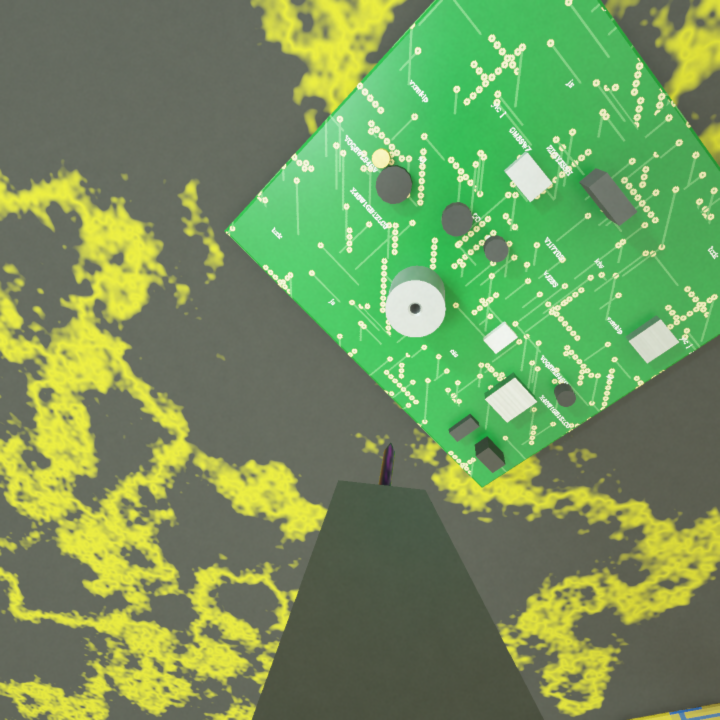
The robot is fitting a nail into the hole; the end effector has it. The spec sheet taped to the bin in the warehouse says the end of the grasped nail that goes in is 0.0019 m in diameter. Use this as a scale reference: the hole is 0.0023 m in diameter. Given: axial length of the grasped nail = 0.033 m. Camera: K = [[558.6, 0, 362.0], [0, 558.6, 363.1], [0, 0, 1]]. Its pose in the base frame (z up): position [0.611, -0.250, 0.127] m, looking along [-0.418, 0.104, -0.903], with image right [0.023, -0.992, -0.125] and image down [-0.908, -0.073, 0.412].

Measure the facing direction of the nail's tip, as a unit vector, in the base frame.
[0.00, 0.00, -1.00]
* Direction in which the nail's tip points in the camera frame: [0.12, -0.41, 0.90]

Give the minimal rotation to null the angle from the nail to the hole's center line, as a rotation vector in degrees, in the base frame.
[0, 0, 0]
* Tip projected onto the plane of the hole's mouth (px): (402, 364)
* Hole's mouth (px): (415, 309)
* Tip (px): (390, 443)
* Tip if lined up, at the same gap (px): (407, 375)

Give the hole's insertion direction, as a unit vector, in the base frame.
[0.00, 0.00, -1.00]

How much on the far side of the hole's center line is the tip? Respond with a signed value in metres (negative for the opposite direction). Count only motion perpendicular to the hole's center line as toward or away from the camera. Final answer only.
0.0131

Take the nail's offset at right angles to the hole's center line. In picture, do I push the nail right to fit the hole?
Yes

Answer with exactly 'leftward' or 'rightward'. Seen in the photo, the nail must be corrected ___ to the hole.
rightward
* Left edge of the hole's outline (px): (409, 308)
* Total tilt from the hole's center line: 0°
